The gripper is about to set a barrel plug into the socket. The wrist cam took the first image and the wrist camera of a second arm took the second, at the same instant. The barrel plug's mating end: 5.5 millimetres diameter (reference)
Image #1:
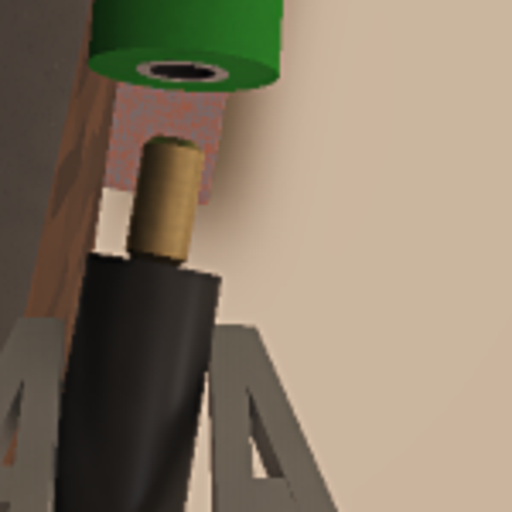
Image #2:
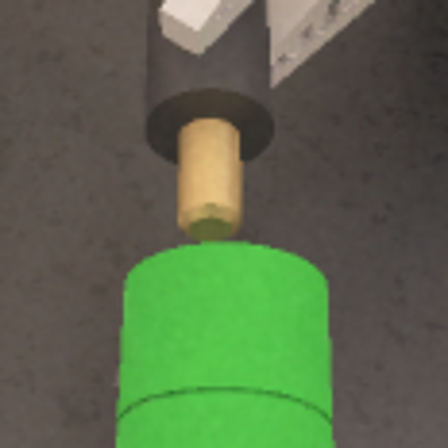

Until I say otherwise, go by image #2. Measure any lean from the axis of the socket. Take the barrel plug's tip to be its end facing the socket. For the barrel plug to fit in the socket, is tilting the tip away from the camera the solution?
Yes
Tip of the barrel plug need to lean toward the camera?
No
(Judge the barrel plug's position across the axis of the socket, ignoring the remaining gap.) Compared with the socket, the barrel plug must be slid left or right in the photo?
Right
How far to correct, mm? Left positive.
-1.3 mm
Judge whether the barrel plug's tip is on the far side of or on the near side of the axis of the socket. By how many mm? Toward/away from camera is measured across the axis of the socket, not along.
0.2 mm to the far side
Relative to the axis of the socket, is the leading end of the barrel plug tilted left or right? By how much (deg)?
1.2° right
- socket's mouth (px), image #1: (182, 71)
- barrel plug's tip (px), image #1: (175, 140)
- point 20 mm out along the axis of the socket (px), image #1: (166, 302)
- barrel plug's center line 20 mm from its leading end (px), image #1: (136, 370)
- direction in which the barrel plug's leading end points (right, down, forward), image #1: [0.18, -0.97, 0.18]
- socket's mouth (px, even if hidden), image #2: (225, 290)
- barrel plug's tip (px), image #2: (210, 229)
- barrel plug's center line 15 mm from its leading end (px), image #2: (208, 98)
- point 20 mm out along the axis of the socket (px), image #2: (226, 95)
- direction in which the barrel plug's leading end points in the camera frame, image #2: [-0.02, 0.81, -0.58]
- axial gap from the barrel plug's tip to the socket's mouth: 5.9 mm
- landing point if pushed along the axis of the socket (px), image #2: (209, 291)
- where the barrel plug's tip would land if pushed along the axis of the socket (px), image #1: (180, 74)
